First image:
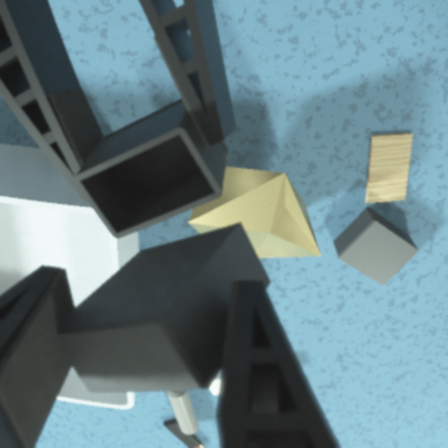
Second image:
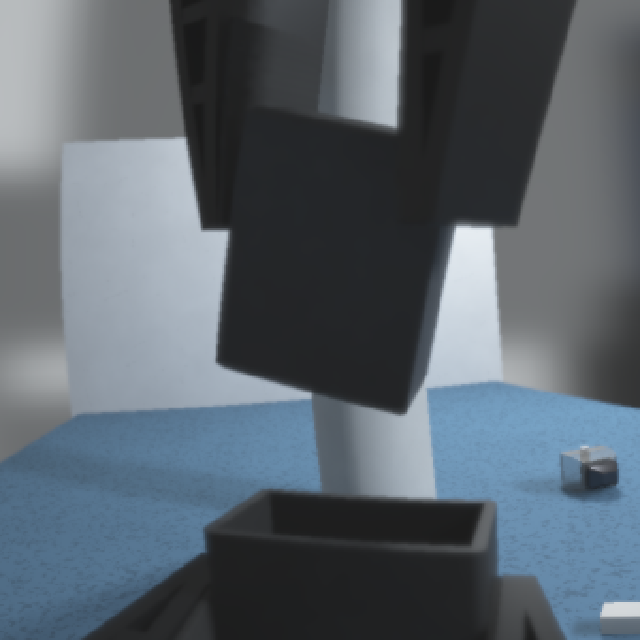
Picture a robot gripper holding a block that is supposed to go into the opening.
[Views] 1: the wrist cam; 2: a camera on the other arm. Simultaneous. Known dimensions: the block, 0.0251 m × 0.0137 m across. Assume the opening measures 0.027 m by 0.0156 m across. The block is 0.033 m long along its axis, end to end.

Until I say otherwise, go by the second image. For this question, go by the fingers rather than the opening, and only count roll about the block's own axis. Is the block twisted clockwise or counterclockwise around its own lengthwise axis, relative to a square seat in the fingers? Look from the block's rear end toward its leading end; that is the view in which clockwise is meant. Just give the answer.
counterclockwise

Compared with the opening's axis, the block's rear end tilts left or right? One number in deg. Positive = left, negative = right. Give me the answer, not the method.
-8

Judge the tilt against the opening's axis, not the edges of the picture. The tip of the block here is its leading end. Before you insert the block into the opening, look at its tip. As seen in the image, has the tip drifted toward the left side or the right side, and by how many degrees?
The left side, 8 degrees

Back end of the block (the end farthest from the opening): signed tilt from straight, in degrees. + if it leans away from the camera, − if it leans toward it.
-17°

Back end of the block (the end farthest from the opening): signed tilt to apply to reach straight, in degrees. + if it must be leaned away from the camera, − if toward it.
17°

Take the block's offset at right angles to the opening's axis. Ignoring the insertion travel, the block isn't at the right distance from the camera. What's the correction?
Bring it closer to the camera.

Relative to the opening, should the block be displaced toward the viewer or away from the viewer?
Toward the viewer
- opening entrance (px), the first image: (145, 187)
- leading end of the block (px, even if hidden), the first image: (204, 264)
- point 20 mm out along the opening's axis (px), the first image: (124, 239)
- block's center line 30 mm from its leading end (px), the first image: (128, 352)
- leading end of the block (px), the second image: (323, 375)
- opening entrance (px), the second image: (357, 517)
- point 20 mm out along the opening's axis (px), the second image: (352, 337)
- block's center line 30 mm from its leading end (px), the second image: (360, 145)
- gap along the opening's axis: 14.1 mm
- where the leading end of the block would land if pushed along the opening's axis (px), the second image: (327, 481)
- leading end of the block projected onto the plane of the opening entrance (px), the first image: (210, 226)

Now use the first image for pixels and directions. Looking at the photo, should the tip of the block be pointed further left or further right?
It should be pointed further left.

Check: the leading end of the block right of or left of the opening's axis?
right
